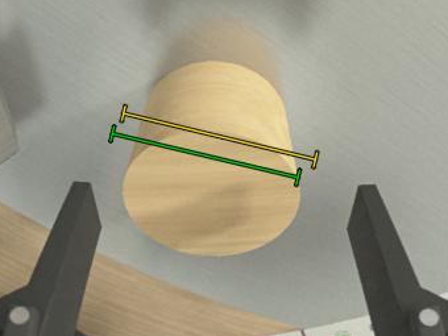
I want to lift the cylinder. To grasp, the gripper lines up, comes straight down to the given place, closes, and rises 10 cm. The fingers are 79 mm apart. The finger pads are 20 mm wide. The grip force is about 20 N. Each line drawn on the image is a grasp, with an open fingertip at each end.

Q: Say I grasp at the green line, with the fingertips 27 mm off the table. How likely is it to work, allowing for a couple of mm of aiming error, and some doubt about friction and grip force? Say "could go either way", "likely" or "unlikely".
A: likely
